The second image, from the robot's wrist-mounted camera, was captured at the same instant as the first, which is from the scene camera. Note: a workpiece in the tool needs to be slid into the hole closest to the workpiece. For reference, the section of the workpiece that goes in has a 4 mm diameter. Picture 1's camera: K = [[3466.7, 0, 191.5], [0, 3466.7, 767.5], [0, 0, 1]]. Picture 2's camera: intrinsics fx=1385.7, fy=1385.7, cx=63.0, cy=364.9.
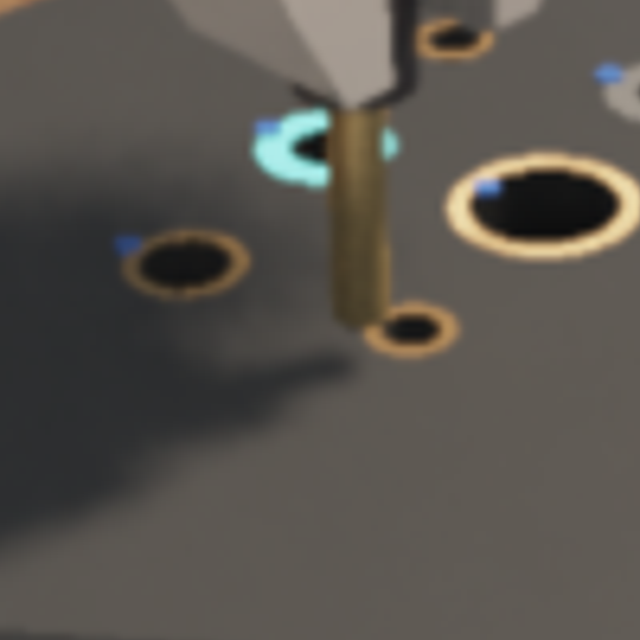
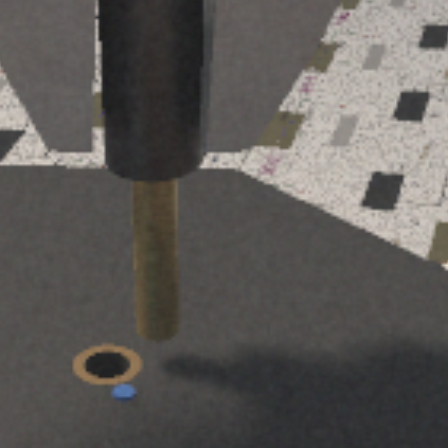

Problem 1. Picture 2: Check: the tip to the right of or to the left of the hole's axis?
Right
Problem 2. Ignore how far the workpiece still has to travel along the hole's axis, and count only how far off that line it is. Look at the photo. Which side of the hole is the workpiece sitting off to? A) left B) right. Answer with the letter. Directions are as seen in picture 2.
B
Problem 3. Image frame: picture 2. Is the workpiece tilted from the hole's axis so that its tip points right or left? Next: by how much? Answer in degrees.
0.9° right
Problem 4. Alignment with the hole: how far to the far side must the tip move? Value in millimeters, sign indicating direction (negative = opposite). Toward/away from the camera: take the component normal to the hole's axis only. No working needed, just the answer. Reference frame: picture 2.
-0.4
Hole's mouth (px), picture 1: (411,330)
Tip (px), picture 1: (361,320)
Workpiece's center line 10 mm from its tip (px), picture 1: (357,190)
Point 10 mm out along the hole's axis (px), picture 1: (407,204)
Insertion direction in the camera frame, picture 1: [0.07, 0.77, 0.63]
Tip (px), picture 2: (158,333)
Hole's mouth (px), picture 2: (107,365)
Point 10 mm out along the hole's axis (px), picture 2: (104,274)
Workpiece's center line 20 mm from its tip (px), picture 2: (153,137)
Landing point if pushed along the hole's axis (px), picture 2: (158,361)
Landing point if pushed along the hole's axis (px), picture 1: (362,358)
